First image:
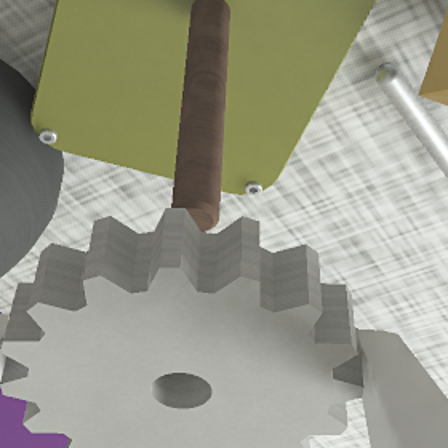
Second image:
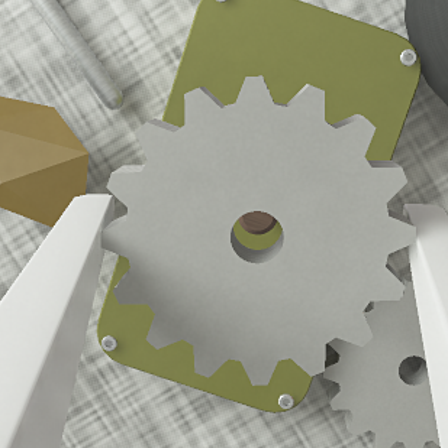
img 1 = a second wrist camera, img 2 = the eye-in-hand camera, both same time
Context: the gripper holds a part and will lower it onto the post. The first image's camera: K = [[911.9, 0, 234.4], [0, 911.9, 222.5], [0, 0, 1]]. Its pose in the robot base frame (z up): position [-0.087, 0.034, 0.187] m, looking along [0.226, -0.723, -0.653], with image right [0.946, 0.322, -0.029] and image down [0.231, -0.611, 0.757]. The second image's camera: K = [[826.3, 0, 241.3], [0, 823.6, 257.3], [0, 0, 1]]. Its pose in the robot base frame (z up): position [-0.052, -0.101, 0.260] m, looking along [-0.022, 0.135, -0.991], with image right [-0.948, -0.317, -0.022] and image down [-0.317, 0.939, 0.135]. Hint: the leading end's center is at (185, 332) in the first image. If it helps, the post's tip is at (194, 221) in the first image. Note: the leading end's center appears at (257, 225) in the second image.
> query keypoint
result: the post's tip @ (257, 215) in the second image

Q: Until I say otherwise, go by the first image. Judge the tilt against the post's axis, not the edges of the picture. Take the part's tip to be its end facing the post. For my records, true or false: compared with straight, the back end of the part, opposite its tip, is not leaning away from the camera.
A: True
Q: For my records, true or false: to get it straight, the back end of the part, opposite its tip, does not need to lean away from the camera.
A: False
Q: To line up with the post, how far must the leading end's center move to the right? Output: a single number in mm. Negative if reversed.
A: 0.1
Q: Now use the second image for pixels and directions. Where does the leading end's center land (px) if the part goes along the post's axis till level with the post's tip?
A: (258, 215)
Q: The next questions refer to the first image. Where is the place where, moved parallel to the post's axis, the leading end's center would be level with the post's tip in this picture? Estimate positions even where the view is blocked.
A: (194, 221)
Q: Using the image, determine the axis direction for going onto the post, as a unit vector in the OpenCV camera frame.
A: [0.03, -0.76, 0.65]
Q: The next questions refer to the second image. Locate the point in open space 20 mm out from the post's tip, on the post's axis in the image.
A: (257, 223)
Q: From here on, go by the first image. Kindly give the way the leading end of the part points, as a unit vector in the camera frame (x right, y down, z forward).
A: [0.02, -0.70, 0.72]
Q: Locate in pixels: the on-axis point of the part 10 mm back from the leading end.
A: (182, 382)
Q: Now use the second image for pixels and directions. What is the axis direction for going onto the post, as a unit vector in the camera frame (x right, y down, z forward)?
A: [0.02, -0.14, 0.99]
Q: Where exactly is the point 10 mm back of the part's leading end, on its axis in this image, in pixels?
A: (257, 235)
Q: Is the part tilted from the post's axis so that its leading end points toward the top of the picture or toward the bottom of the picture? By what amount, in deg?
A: Up, 4.9°
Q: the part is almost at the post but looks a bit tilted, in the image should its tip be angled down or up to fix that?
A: its tip should be angled down.
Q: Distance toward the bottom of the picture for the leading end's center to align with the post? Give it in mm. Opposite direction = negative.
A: 0.0
